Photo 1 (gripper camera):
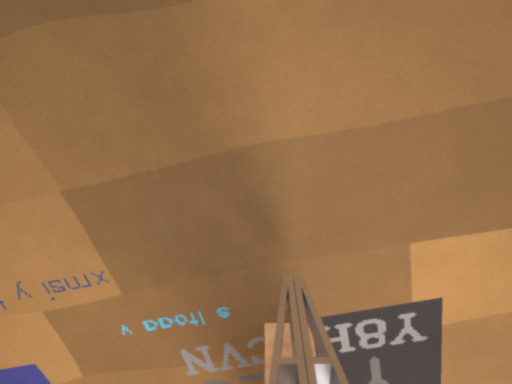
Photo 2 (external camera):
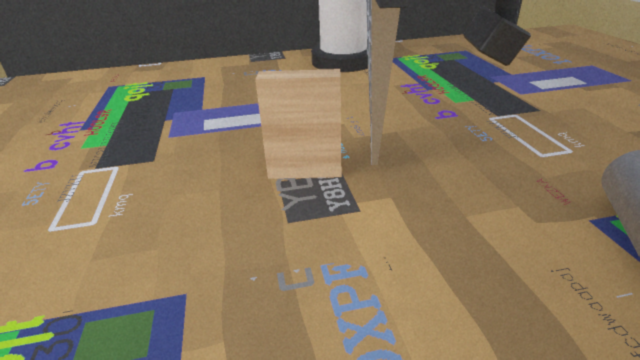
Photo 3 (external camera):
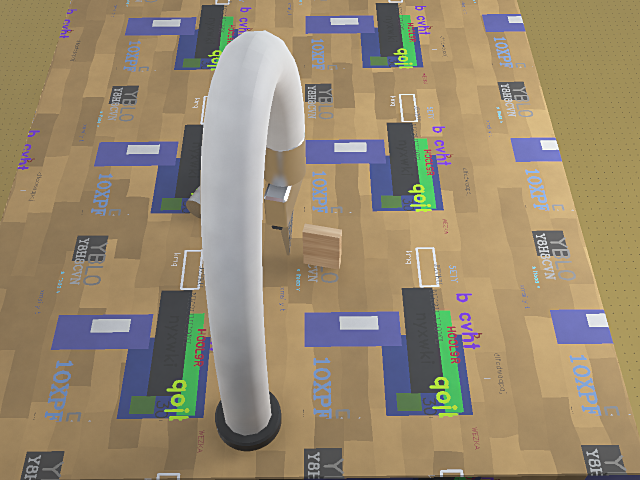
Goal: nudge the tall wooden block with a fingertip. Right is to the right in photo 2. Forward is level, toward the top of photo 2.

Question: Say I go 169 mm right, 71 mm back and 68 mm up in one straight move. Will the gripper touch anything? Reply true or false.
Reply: false
